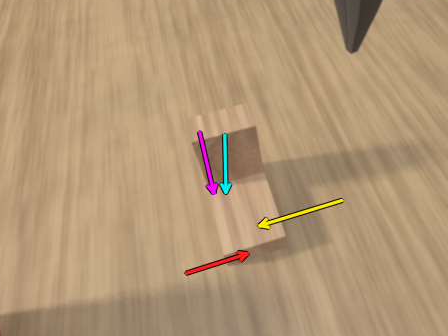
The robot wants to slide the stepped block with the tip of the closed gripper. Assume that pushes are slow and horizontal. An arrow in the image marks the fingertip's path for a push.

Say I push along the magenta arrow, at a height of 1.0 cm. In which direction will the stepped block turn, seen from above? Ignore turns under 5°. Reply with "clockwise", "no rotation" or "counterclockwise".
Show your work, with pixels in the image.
The push goes from (199, 132) to (213, 192).
In the image, it goes mostly down.
The center of mass is at (236, 178). Projected to the push's height, it's at (239, 189).
The push's line passes left of the center of mass.
Pushing down, left of the center of mass, turns it counterclockwise.
Answer: counterclockwise
